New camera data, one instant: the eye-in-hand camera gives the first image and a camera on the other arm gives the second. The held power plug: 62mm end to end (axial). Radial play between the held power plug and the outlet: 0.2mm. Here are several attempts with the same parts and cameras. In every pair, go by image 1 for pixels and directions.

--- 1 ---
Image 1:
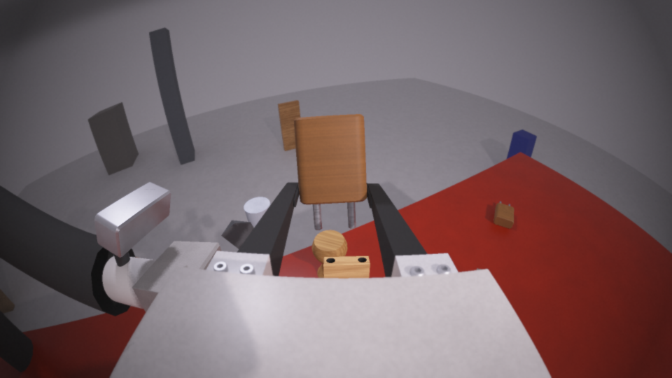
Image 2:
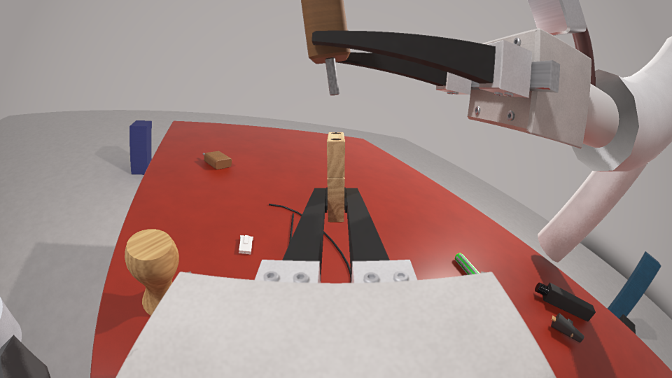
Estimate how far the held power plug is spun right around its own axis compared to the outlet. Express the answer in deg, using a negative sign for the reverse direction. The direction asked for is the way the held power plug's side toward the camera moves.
0

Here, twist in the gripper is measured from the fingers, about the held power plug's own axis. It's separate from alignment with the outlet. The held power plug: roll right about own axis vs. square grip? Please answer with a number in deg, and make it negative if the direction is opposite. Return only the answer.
0

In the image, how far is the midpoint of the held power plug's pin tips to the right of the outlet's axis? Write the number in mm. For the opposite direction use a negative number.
-6.6
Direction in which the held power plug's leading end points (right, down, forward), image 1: [0.05, 0.97, 0.23]

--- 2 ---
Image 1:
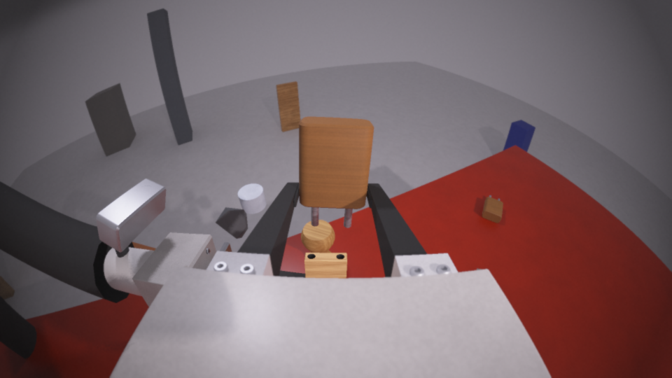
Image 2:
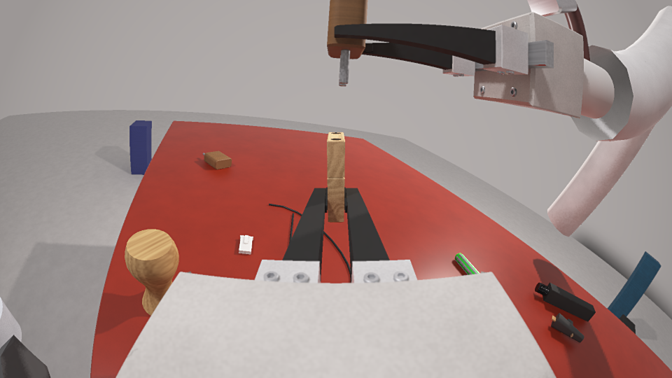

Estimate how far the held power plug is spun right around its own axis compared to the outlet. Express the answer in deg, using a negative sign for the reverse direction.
0

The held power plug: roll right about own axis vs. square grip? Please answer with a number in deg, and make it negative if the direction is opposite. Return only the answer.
0

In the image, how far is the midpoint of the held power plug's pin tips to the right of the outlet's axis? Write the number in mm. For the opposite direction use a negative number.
3.2
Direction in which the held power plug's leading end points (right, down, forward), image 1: [-0.05, 0.88, 0.47]

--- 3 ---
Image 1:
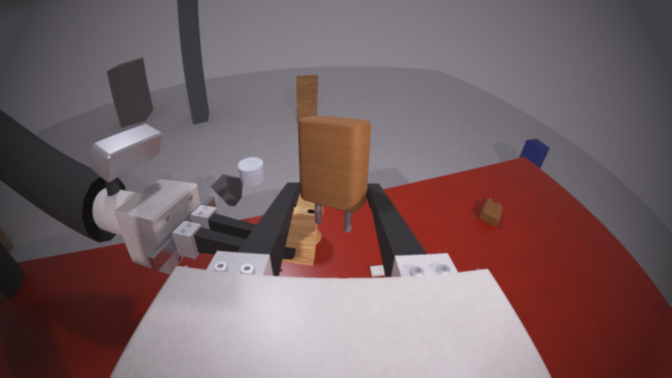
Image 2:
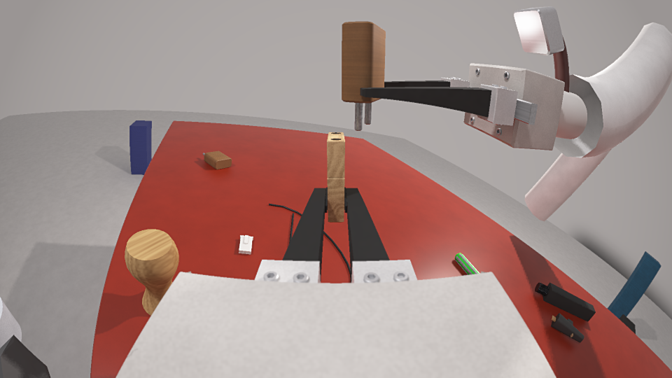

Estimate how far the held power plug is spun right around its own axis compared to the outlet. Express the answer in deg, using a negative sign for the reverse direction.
-23

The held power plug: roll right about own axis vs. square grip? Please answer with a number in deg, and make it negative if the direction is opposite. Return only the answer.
-28

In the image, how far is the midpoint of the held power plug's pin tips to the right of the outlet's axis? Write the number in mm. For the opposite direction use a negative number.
22.5
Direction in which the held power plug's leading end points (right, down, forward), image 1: [-0.02, 0.91, 0.41]

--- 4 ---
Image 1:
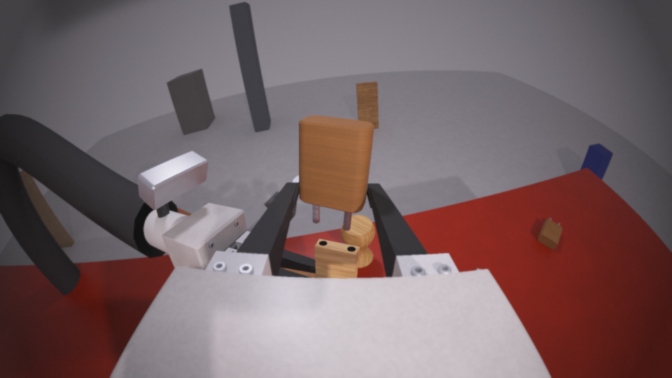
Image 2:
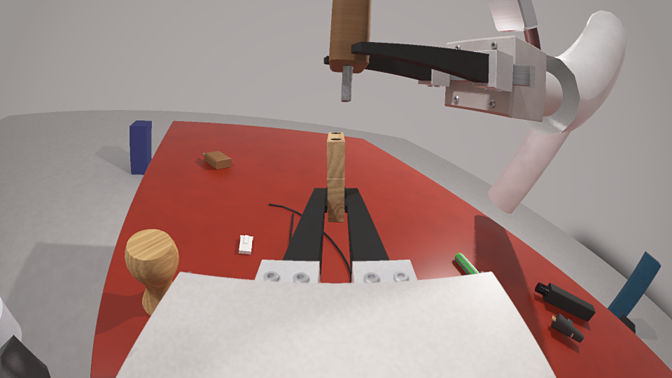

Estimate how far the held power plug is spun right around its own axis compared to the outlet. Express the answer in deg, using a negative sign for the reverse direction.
0

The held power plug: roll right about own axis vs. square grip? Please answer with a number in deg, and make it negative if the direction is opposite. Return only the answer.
-18

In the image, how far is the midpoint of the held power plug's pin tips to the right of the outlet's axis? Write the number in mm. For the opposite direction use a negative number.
-3.9
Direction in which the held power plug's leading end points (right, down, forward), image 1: [-0.05, 0.88, 0.47]

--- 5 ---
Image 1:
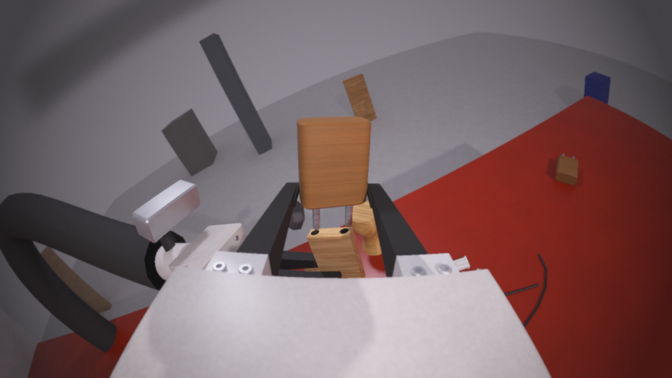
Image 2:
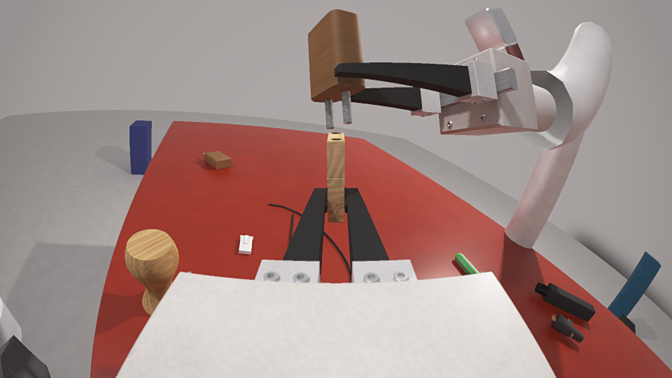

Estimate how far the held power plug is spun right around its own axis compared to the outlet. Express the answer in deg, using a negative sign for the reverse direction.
29

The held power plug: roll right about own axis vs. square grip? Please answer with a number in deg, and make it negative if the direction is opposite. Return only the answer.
14

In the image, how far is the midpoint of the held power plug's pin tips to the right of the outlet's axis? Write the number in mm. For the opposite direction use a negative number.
2.8
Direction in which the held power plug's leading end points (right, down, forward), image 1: [-0.02, 0.91, 0.41]
